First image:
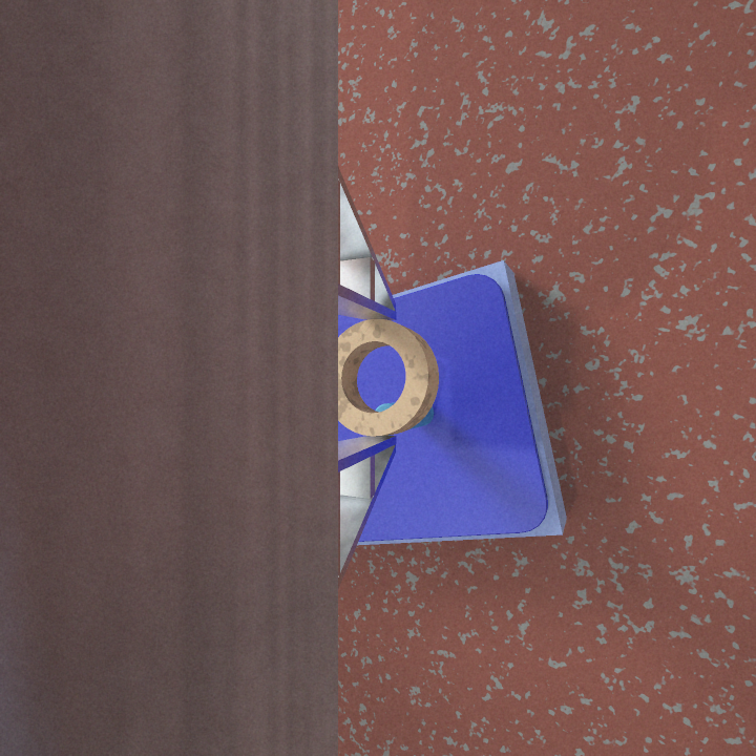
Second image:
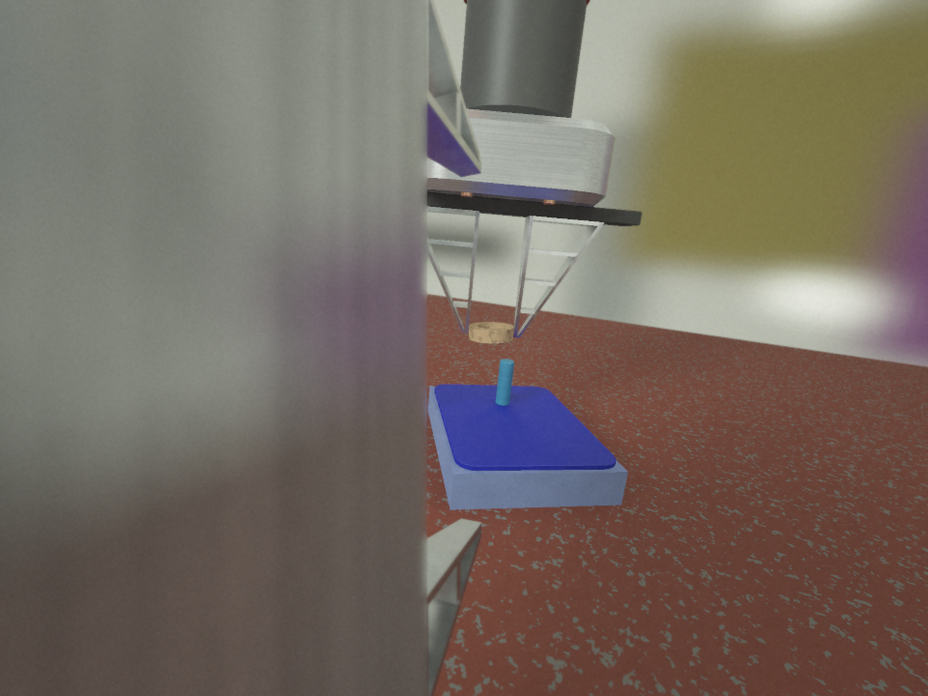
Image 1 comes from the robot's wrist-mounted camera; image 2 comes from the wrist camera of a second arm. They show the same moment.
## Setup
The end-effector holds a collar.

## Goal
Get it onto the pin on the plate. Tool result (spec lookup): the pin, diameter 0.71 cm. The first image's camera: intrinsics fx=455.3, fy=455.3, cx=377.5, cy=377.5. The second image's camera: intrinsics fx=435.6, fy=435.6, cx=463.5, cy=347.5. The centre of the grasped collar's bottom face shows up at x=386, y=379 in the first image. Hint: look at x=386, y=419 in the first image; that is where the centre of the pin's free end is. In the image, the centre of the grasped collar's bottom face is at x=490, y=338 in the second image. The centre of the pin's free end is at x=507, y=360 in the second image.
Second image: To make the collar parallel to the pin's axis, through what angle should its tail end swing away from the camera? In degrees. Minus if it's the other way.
0
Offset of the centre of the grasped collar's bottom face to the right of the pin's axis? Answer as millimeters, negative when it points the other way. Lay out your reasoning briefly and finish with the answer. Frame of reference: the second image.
Leading end at x=490, y=338, pin at x=507, y=360
Gap along the axis ≈ 9.2 mm
Pushed straight on, it lands at x=488, y=356
Its miss has a component of 18.8 px to the left
Scale that way ≈ 2.02 px/mm
Offset = 18.8 / 2.02 = 9.3 mm
Answer: -9.3
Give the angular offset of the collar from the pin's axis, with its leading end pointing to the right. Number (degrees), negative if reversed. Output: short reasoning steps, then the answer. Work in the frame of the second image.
Leading end at x=490, y=338
10 mm back along its center line: x=491, y=318
If it were straight, that would be at x=493, y=319
The difference has a component of 1.5 px to the left
At about 2.04 px/mm, that's 1.5 / 2.04 = 0.7 mm
Its tail end leans asin(0.7 / 10) = 4° that way, so its leading end points to the right
Answer: 4
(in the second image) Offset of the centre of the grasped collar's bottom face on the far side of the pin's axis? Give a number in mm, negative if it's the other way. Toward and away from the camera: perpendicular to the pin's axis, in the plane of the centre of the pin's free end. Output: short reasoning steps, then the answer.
The second image: leading end at x=490, y=338, pin at x=507, y=360
The first image: leading end at x=386, y=379, pin at x=386, y=419
Let g be the gap along the axis, d the offset away from the second image's camera, and s the offset to the right in the second image
s ≈ -9.3 mm
In the second image it looks 9.8 mm out along the axis: 0.96 g + 0.27 d + 0.01 s = 9.8
In the first image it looks -1.6 mm out along the axis: 0.43 g - 0.87 d + 0.25 s = -1.6
Solving: g = 9.3 mm, d = 3.7 mm
Answer: 3.7
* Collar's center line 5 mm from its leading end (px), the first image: x=375, y=377
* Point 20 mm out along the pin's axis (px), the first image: x=340, y=428
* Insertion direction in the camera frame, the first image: [0.44, 0.00, 0.90]
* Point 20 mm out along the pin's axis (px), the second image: x=512, y=320
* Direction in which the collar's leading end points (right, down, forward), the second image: [-0.02, 0.97, 0.25]
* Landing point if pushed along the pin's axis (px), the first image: x=404, y=379
